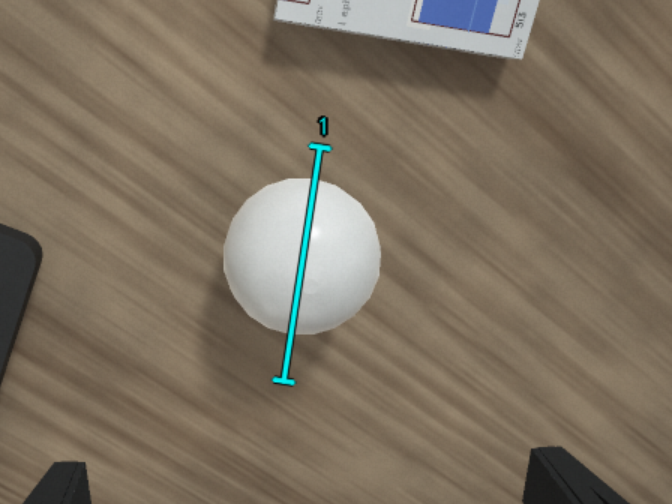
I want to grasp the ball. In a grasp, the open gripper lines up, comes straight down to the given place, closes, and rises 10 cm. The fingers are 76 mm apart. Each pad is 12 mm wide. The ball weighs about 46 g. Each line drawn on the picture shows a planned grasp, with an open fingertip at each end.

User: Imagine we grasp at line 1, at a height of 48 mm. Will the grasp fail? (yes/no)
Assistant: yes
